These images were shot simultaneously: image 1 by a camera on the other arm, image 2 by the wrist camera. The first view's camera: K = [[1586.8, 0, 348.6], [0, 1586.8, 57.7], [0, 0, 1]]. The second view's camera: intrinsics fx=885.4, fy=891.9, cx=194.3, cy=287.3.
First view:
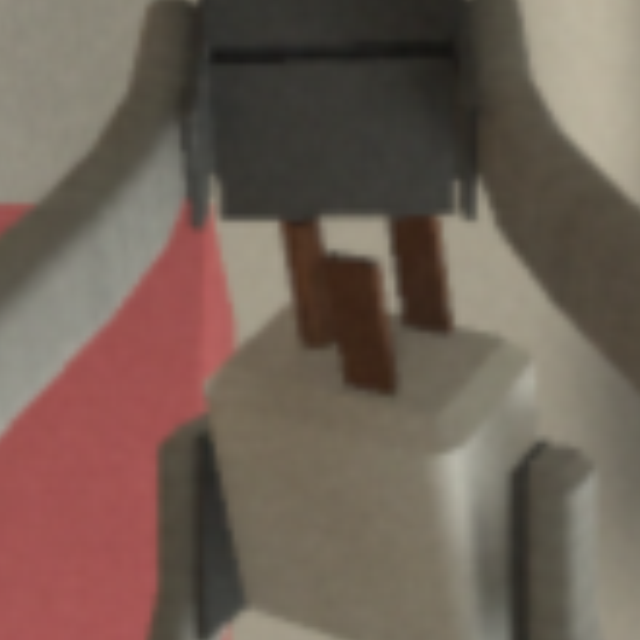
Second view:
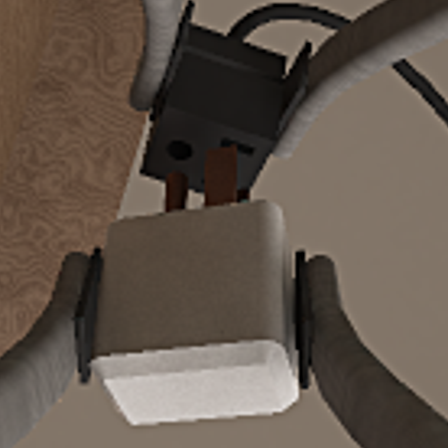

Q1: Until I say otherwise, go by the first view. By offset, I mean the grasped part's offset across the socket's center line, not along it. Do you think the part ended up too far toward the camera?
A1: Yes
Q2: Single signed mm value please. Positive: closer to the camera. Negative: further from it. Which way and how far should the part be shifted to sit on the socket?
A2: -1.6
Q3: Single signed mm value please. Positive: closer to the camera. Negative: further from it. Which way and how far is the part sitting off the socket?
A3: 1.6
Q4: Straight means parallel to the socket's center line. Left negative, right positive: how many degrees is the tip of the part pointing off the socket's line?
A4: -5°
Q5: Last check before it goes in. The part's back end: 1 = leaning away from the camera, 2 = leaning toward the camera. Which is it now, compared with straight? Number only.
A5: 2
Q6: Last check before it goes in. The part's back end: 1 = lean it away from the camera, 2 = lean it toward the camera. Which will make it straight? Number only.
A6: 1
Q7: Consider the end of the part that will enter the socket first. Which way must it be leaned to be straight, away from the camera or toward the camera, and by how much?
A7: Toward the camera, 2°
